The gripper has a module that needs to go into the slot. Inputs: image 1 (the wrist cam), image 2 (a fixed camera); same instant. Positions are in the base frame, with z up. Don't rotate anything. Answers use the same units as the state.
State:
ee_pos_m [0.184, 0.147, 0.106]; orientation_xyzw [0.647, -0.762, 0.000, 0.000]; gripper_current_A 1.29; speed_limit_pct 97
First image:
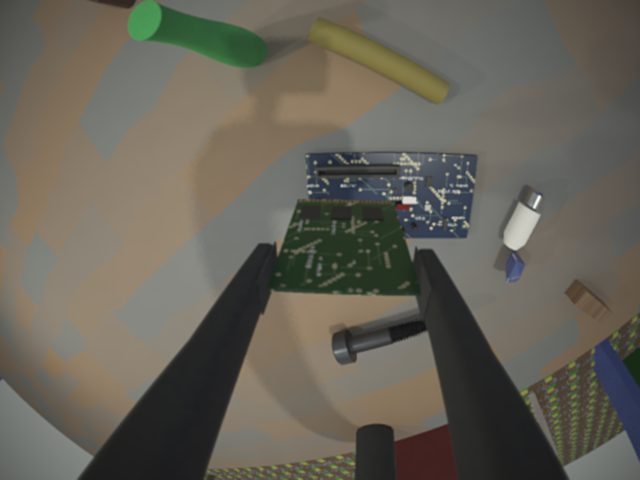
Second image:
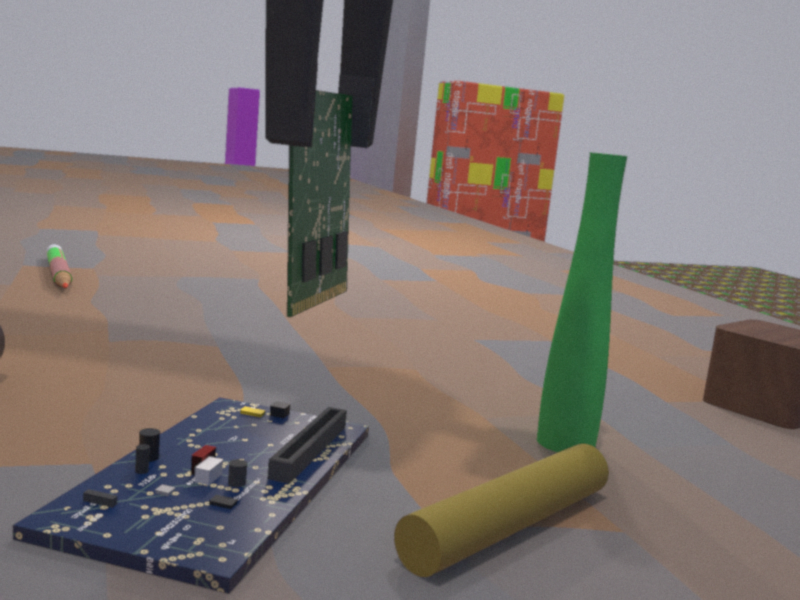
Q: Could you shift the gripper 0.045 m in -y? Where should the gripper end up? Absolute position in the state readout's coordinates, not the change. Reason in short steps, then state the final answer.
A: Now at [0.184, 0.147, 0.106]
Move by [0.000, -0.045, 0.000]
x: 0.184 + 0.000 = 0.184
y: 0.147 - 0.045 = 0.102
z: 0.106 + 0.000 = 0.106
Answer: [0.184, 0.102, 0.106]

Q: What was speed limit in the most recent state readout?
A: 97%
